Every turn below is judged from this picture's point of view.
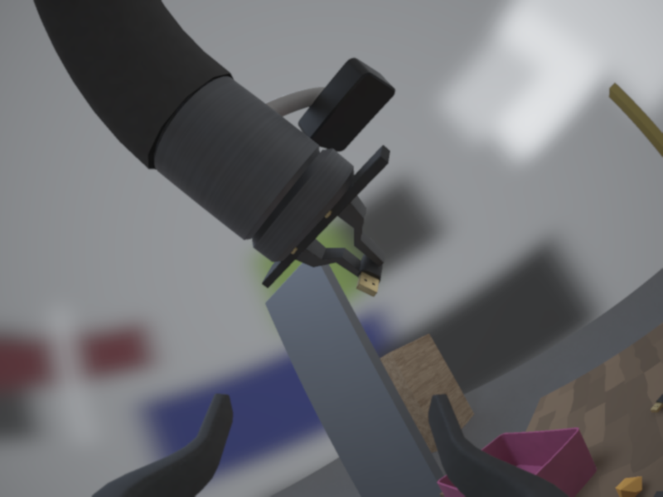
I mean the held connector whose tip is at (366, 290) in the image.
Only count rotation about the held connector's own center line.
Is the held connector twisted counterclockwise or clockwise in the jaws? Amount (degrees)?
15° counterclockwise
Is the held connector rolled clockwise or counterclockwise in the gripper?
counterclockwise
